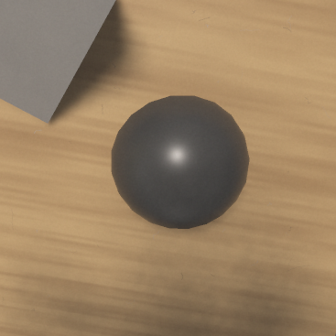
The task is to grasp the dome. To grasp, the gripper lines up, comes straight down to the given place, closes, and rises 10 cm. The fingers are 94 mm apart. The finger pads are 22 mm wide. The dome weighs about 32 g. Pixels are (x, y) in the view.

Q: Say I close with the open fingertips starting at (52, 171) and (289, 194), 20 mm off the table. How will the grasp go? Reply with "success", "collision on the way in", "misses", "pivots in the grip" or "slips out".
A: slips out
